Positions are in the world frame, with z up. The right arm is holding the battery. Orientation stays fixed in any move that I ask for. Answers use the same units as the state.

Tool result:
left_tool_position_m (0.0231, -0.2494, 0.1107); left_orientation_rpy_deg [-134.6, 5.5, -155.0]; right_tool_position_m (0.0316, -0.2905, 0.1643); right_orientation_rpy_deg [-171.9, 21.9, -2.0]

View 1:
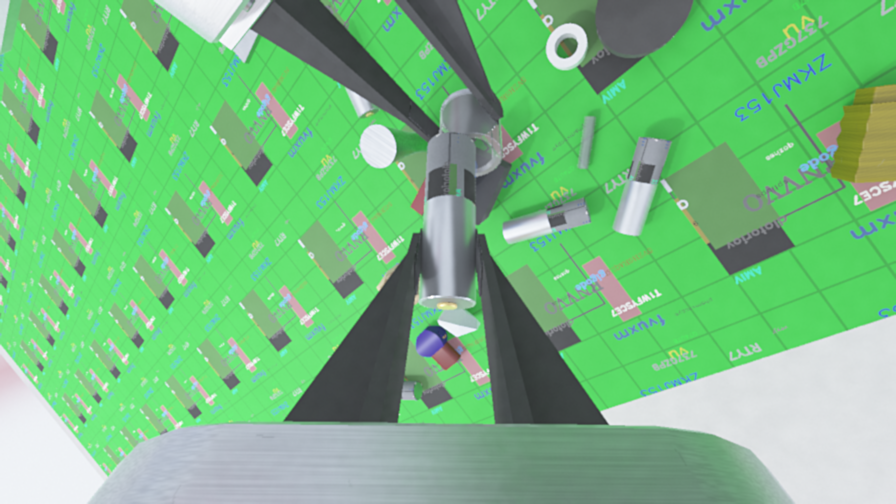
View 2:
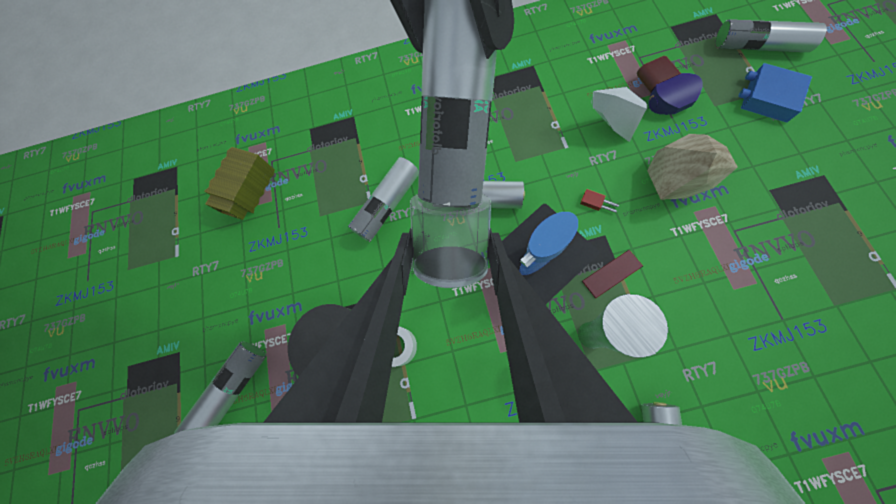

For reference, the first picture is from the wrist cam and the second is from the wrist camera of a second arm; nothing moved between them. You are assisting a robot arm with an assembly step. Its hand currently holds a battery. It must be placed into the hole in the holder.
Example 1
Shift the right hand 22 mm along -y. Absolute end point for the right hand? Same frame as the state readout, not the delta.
(0.0316, -0.3125, 0.1643)
